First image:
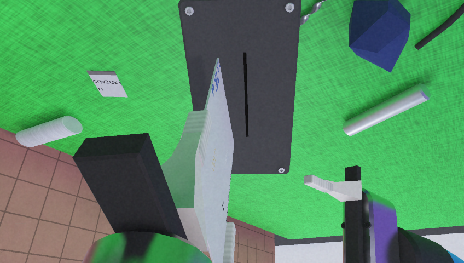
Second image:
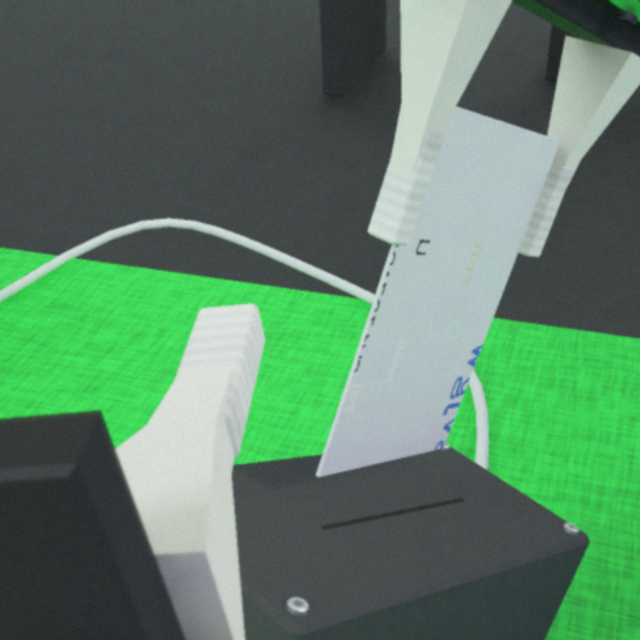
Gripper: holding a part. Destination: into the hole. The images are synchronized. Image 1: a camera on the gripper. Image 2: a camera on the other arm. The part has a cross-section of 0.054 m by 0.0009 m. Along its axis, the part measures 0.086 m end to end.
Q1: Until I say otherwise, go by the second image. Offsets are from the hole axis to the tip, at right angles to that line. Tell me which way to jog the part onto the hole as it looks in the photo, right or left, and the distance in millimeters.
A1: Right, 8 millimeters
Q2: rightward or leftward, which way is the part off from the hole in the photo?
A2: leftward
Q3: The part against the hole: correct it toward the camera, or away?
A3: toward the camera
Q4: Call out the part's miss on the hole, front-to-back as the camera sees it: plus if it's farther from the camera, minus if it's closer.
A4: +7 mm
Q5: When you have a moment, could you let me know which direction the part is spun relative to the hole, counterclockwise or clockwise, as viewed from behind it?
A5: Counterclockwise
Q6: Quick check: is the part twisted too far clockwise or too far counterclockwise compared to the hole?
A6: counterclockwise
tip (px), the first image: (226, 104)
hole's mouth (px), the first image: (246, 98)
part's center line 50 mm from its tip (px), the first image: (216, 166)
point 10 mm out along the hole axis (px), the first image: (245, 107)
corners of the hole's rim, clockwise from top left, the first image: (243, 53), (246, 53), (248, 135), (245, 135)
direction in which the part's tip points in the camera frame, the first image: [0.06, -0.59, 0.80]
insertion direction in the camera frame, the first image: [0.06, -0.59, 0.80]
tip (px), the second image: (385, 461)
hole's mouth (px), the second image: (399, 512)
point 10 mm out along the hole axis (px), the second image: (411, 477)
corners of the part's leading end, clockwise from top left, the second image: (319, 474), (437, 447), (440, 449), (322, 476)
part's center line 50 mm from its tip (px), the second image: (451, 276)
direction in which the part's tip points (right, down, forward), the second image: [-0.29, 0.89, 0.34]
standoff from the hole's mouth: 9 mm
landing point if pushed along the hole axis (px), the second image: (374, 490)
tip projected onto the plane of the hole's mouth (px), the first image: (227, 96)
